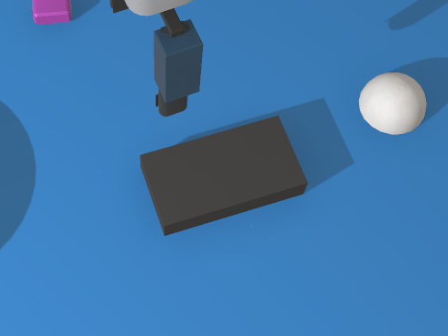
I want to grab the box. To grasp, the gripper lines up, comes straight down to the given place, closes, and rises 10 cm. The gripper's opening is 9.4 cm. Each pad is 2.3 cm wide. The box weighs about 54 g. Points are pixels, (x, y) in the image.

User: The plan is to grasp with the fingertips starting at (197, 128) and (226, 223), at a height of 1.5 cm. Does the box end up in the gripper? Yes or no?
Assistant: Yes
